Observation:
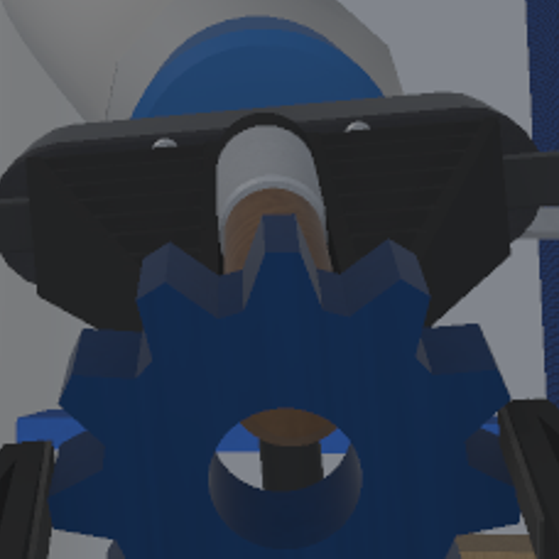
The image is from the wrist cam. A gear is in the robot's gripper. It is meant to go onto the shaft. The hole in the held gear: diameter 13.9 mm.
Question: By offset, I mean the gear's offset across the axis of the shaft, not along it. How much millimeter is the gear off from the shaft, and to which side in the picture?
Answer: 1.5 mm to the left
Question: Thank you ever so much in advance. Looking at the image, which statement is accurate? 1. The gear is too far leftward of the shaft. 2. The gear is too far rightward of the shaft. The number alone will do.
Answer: 1
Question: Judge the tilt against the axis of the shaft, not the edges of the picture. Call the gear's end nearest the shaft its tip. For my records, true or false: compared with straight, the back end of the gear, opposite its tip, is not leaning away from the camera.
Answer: False
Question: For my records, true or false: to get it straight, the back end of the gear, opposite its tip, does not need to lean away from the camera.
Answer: True
